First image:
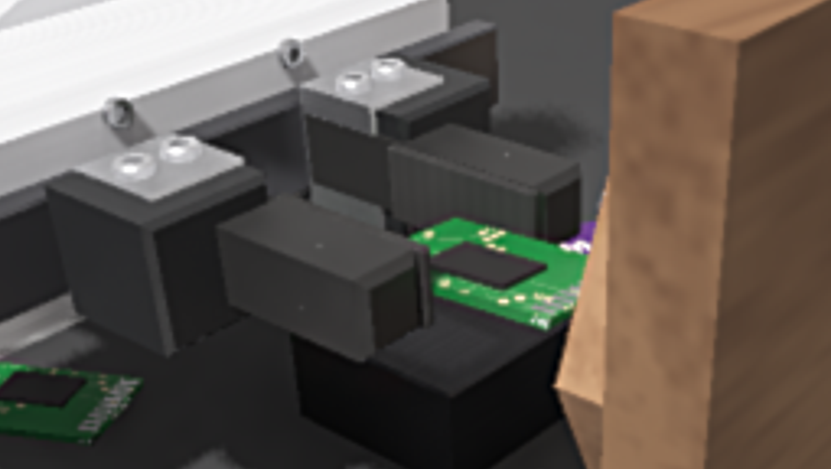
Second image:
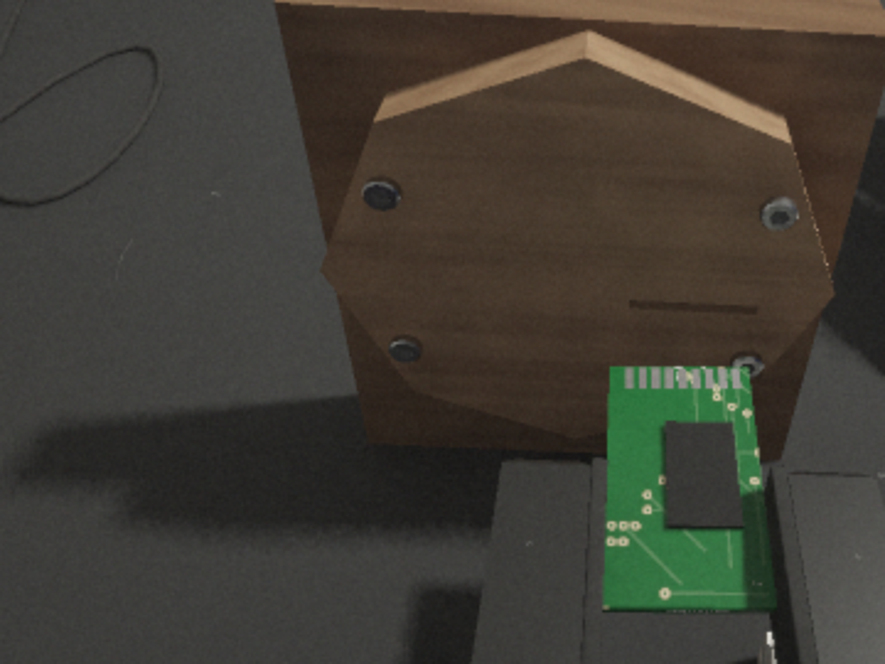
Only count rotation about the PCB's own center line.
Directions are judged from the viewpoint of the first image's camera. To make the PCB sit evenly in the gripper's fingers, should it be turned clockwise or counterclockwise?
counterclockwise

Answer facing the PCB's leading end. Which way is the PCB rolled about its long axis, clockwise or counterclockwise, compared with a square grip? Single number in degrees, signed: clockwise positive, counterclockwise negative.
4

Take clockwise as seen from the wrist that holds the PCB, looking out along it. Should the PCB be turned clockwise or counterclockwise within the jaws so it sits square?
clockwise
